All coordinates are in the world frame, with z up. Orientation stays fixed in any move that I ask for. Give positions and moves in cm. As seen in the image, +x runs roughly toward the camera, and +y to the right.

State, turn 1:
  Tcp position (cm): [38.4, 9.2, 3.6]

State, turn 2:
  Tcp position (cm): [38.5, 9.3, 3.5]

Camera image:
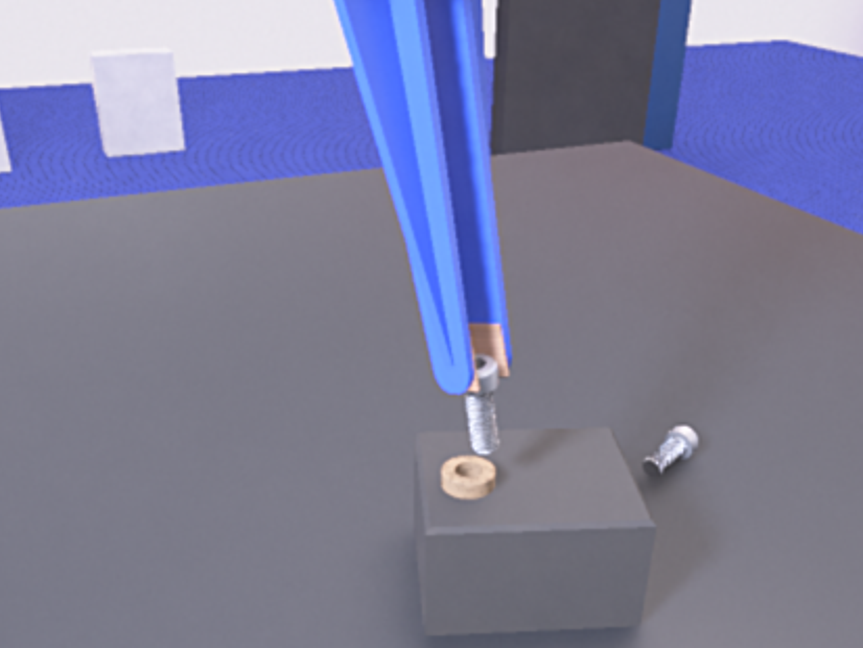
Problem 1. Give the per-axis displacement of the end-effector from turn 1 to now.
[0.1, 0.1, -0.1]
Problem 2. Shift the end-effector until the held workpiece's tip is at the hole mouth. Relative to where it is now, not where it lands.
[-0.4, -0.4, -1.1]
